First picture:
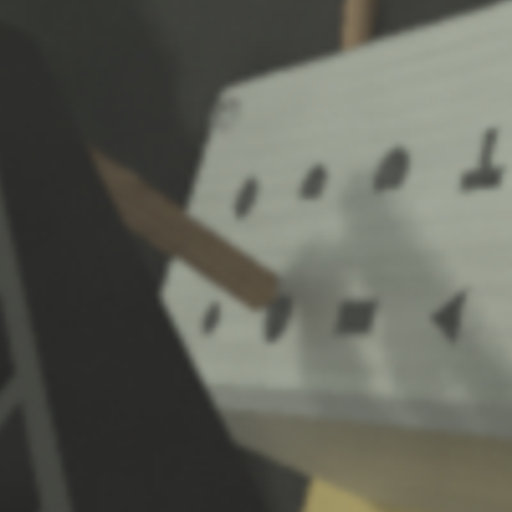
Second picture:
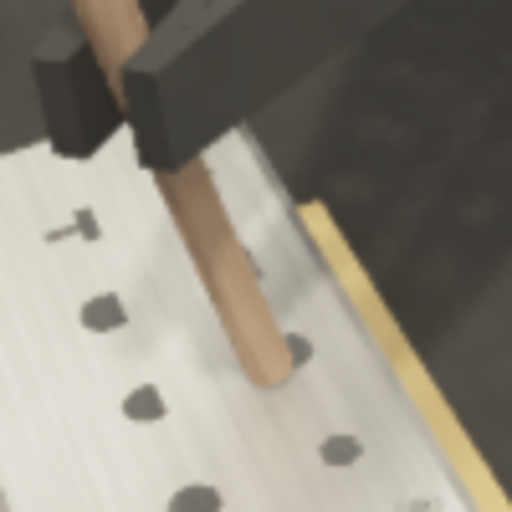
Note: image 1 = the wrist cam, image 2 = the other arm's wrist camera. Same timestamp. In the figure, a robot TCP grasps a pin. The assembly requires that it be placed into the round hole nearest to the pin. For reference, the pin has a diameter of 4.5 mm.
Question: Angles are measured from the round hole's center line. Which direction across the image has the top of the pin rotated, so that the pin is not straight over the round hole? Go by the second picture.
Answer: Left

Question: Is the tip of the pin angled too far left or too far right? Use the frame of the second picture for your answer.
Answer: Too far right

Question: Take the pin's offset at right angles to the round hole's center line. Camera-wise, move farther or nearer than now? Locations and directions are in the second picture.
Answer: Farther

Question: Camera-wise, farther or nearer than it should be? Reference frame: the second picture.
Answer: Nearer

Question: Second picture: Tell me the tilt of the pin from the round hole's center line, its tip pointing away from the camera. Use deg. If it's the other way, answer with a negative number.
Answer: 4

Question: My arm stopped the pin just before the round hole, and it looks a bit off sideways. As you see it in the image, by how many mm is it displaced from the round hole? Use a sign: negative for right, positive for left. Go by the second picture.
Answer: +1.7 mm

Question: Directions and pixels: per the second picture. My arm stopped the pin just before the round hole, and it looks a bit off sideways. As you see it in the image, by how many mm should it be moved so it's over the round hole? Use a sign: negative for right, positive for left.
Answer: -1.7 mm
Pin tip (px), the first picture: (268, 295)
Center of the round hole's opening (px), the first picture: (277, 318)
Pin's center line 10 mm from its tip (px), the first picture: (187, 239)
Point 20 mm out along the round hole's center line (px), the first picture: (101, 236)
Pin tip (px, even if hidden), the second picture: (271, 371)
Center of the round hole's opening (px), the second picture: (286, 352)
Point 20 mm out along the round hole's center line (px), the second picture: (254, 185)
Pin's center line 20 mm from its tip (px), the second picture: (202, 222)
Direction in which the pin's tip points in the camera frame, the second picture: [0.12, 0.59, 0.79]
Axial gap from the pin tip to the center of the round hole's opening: 0.4 mm
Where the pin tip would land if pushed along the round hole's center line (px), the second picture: (272, 374)
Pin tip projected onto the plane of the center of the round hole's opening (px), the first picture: (272, 297)

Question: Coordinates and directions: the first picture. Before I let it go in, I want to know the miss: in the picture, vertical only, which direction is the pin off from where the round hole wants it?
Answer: Up

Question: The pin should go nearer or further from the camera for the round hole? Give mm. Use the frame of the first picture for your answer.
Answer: Nearer, 2.6 mm.

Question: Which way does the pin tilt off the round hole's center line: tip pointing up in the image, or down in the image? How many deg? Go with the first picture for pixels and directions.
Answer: 9° down

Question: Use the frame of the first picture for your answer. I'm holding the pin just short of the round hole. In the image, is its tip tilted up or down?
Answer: Down
